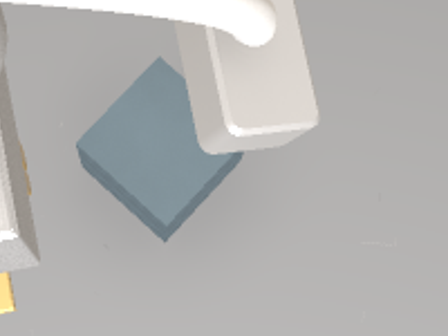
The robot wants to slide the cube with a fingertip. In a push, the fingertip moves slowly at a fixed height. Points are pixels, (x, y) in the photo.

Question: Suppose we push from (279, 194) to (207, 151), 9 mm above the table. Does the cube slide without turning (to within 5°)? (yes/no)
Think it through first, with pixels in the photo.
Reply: In the photo, it goes mostly left.
The center of mass is at (162, 152). Projected to the push's height, it's at (161, 159).
The push's line passes above the center of mass.
Pushing left, above the center of mass, turns it counterclockwise.
Answer: no
